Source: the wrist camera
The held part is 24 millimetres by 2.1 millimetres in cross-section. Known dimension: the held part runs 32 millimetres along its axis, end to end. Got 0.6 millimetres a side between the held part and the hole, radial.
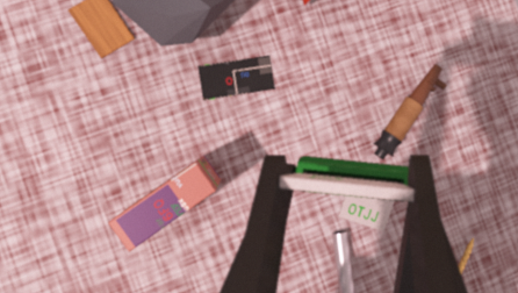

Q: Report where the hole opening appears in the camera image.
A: [353, 180]
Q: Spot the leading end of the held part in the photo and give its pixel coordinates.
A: [349, 183]
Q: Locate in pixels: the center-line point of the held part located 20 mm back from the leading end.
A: [348, 186]
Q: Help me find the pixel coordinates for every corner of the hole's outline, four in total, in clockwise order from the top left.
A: [303, 168], [404, 178], [402, 192], [301, 182]
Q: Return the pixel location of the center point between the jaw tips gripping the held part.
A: [348, 171]
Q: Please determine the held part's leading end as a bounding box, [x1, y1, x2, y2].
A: [297, 173, 402, 193]
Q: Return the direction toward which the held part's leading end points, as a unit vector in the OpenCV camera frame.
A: [-0.04, 0.16, 0.99]
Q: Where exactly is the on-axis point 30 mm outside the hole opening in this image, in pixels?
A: [351, 186]
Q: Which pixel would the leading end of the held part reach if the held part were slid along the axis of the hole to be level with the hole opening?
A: [350, 181]
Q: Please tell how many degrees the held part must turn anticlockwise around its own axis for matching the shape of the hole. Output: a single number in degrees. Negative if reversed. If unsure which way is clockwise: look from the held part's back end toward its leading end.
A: 0
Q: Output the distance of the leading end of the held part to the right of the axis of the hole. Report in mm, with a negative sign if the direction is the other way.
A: -1
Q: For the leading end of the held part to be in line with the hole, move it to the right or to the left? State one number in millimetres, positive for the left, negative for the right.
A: -1
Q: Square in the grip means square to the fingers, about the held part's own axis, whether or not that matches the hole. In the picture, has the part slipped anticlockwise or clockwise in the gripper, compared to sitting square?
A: clockwise
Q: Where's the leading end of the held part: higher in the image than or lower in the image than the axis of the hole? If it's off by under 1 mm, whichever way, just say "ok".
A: ok
